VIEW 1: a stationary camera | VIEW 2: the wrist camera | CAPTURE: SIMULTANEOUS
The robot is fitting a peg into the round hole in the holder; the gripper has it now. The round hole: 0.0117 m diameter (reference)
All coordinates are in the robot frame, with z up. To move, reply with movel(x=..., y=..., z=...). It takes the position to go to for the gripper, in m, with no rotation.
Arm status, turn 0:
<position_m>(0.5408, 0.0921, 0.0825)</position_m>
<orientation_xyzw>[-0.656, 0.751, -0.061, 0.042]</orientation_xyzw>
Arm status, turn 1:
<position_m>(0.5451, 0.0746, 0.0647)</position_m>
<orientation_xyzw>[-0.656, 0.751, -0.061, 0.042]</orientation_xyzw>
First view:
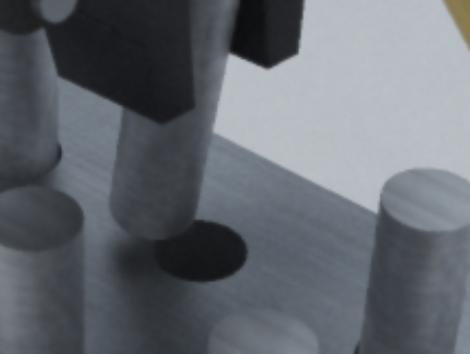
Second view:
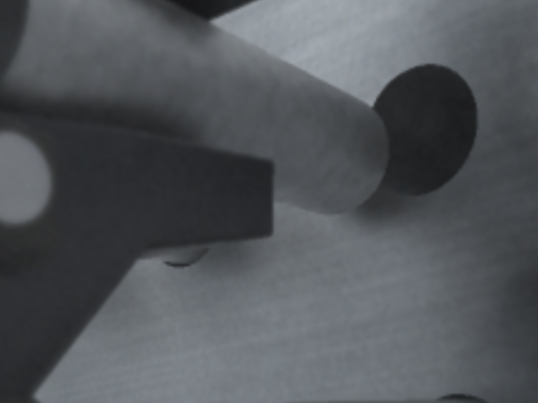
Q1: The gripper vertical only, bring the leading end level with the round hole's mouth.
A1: movel(x=0.5451, y=0.0746, z=0.0608)
